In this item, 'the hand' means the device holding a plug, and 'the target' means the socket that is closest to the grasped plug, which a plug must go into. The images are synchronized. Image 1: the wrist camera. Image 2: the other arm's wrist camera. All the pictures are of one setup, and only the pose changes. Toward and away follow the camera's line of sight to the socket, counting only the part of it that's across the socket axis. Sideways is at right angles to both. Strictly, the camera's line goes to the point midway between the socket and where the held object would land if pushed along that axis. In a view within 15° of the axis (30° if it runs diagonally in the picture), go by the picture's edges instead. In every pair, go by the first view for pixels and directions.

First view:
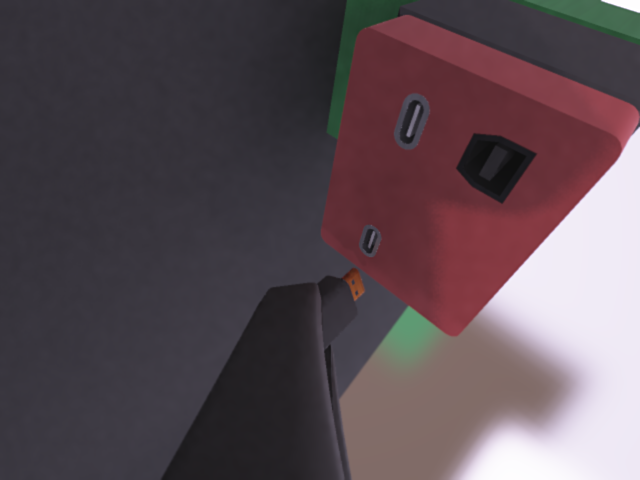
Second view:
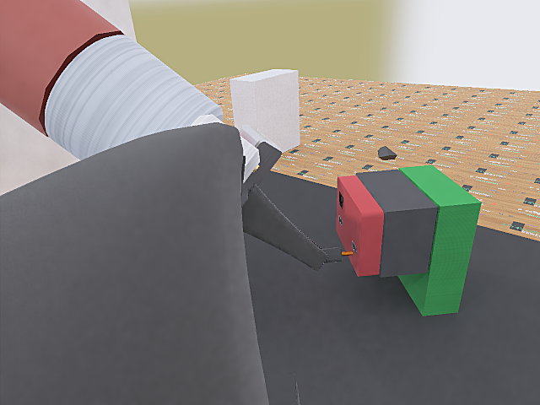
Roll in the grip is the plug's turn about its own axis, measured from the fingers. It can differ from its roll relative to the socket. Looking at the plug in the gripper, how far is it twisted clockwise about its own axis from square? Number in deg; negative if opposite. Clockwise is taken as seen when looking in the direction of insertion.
-10.8
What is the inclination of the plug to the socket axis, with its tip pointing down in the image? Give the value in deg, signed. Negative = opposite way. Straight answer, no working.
0.1
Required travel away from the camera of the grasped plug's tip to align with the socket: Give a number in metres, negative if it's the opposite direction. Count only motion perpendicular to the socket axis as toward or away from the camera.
-0.009
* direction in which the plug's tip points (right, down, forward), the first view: [0.67, -0.51, 0.55]

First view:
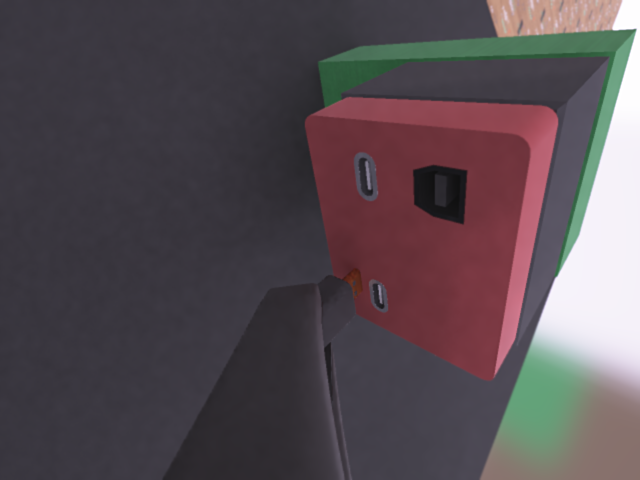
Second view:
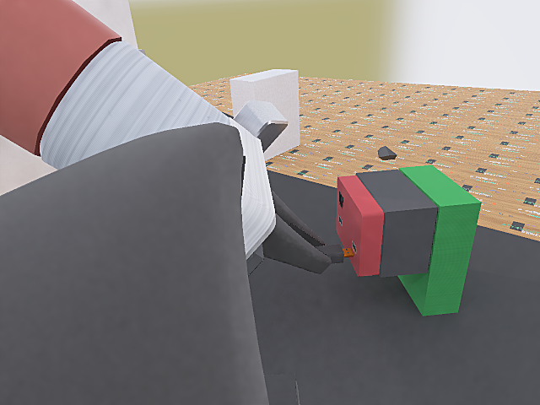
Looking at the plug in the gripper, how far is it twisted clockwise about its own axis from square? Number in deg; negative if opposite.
0.0
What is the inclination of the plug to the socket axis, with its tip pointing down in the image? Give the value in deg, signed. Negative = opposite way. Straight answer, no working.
0.0
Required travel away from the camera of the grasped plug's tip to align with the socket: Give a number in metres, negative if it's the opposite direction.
-0.001
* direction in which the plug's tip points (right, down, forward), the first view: [0.66, -0.51, 0.55]

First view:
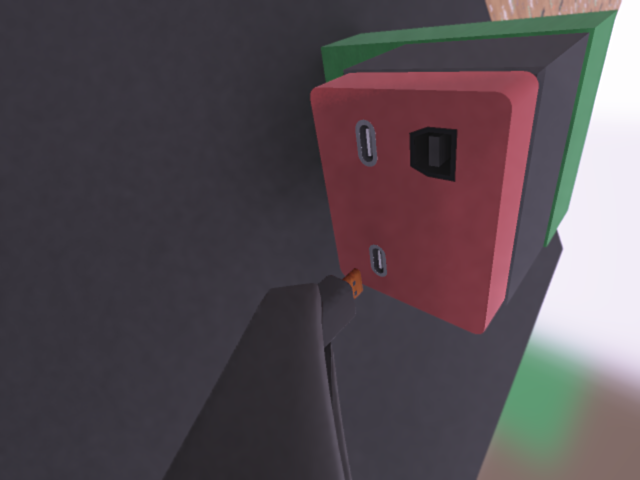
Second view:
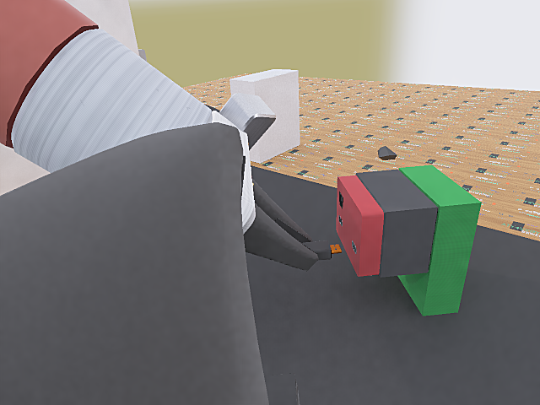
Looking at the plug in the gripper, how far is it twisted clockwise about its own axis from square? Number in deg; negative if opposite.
0.0
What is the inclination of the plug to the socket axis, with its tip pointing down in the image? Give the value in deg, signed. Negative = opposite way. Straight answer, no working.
0.0
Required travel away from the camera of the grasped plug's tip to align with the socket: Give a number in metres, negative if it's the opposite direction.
0.000
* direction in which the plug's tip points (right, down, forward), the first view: [0.66, -0.51, 0.55]

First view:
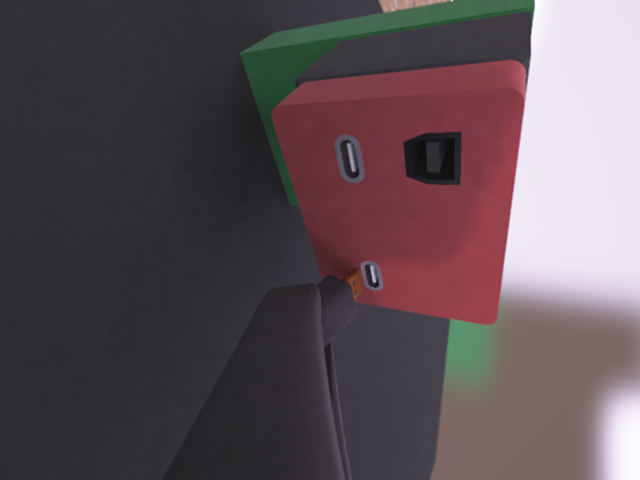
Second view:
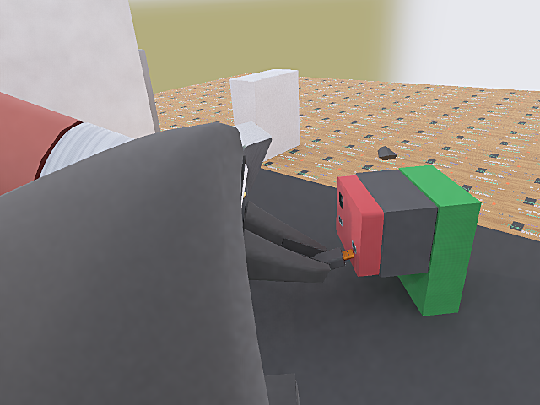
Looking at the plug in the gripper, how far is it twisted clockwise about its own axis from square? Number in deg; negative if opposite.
0.0
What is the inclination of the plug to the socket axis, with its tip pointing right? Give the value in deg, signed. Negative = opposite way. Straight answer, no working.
18.9
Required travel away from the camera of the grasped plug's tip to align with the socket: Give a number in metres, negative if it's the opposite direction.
-0.003
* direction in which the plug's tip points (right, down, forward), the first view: [0.66, -0.51, 0.55]
